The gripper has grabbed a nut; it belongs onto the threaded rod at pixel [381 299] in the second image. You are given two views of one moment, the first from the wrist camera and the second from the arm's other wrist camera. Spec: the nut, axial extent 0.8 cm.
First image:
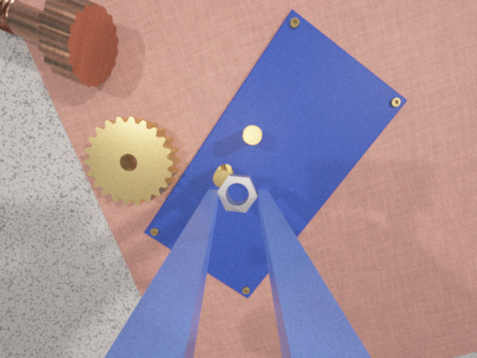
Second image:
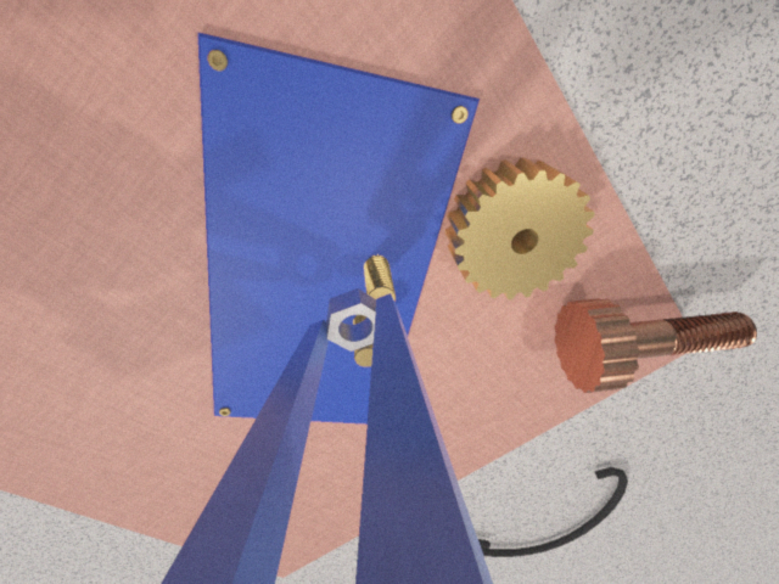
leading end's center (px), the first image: (238, 190)
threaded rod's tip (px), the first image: (222, 179)
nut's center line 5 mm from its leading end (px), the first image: (237, 192)
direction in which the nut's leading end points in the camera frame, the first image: [0.08, -0.14, 0.99]
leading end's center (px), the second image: (352, 311)
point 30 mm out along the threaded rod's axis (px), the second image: (390, 361)
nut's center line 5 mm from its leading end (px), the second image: (354, 321)
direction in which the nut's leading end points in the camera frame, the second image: [-0.18, -0.56, 0.81]
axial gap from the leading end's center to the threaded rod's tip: 7.1 mm
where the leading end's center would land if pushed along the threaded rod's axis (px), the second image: (352, 299)
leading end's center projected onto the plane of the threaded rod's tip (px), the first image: (238, 187)
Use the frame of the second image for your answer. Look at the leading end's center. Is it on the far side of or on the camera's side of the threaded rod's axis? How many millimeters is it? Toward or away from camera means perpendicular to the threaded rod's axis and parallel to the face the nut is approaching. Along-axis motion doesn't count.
1.2 mm to the camera's side
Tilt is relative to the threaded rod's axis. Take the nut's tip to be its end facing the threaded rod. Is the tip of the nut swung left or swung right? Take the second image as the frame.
It's swung left.
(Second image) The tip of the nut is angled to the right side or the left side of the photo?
It is angled to the left side.
